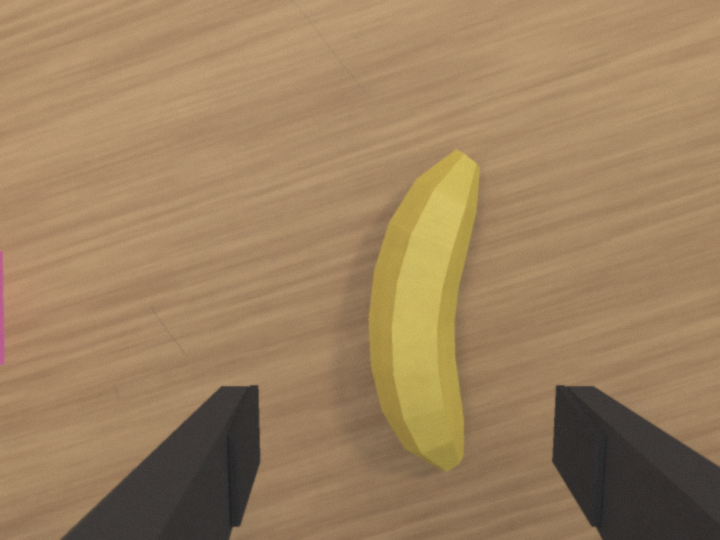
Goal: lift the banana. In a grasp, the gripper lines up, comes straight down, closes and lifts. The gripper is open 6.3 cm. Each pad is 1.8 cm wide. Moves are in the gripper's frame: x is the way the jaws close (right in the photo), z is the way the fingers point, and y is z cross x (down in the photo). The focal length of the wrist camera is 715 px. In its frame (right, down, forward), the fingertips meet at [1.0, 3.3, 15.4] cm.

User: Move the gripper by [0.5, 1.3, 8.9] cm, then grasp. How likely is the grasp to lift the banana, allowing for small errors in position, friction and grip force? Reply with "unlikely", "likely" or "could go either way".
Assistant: could go either way

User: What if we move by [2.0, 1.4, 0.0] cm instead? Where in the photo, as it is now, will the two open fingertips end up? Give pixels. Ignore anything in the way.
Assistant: [354, 484] and [643, 484]

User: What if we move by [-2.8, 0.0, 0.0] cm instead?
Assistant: [128, 423] and [422, 423]

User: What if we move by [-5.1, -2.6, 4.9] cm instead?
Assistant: [98, 267] and [327, 267]
